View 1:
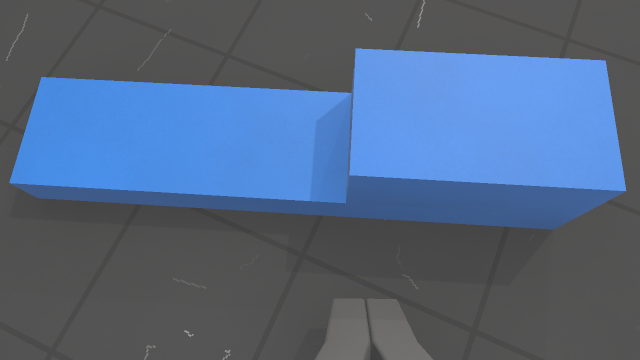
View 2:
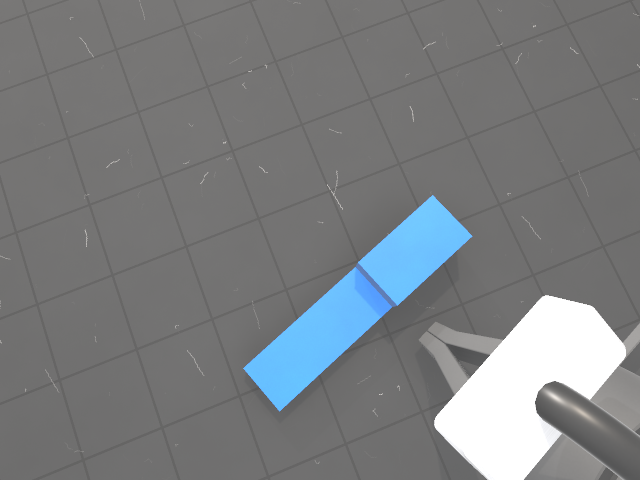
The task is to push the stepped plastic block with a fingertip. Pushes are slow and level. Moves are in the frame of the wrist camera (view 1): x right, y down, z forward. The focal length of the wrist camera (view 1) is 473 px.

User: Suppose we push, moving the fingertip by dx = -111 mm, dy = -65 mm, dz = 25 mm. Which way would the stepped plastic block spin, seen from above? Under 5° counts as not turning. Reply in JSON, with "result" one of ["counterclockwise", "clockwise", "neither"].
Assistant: {"result": "clockwise"}
